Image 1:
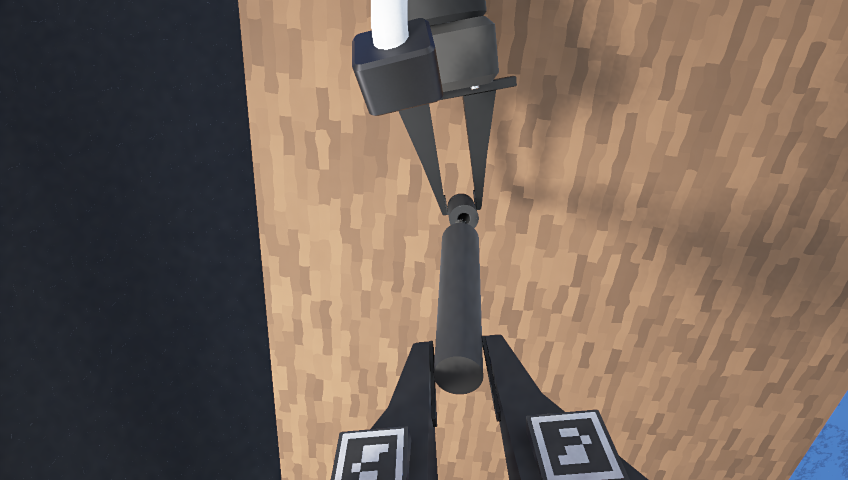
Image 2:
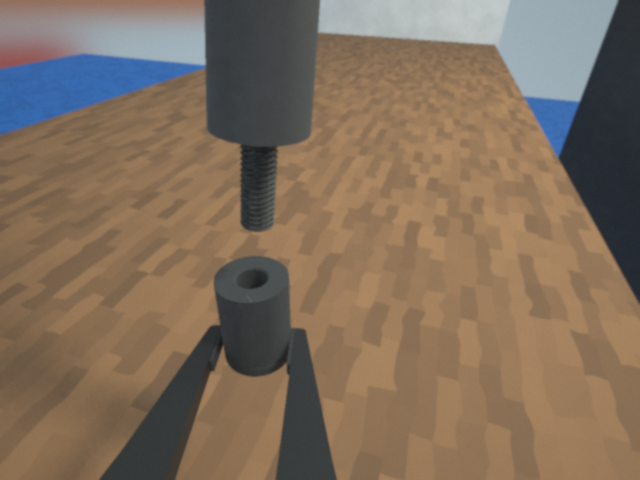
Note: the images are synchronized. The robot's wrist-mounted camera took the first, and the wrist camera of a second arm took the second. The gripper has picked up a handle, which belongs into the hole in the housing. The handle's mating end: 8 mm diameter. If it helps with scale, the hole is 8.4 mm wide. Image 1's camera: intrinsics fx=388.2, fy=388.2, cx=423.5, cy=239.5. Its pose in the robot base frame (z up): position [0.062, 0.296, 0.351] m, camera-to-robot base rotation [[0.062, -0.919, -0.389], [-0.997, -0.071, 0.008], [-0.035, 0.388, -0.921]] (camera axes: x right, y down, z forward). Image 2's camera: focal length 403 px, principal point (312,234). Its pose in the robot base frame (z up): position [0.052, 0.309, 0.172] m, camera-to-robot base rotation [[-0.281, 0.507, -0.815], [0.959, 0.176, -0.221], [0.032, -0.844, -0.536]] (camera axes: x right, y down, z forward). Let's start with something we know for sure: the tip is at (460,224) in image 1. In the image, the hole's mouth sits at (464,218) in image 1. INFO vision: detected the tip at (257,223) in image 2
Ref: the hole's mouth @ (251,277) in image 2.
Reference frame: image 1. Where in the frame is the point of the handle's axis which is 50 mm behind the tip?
(460,262)
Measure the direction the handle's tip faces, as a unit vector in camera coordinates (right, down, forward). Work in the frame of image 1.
[0.09, -0.41, 0.91]
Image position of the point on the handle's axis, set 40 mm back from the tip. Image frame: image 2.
(262,34)
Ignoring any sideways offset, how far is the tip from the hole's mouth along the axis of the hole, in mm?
19 mm
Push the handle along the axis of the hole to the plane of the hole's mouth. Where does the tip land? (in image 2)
(262,286)
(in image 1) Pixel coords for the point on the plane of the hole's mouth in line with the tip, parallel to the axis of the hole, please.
(458,215)
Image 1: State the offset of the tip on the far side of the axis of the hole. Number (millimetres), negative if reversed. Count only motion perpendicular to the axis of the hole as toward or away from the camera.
-4
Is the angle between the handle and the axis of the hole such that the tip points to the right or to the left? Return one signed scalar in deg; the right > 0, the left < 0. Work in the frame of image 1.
5
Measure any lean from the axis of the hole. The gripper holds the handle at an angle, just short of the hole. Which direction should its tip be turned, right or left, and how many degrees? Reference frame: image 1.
Left, 5 degrees
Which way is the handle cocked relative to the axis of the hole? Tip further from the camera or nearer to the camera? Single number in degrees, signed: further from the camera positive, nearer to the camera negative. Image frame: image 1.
-1
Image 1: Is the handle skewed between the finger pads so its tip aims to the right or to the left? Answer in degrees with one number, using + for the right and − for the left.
5
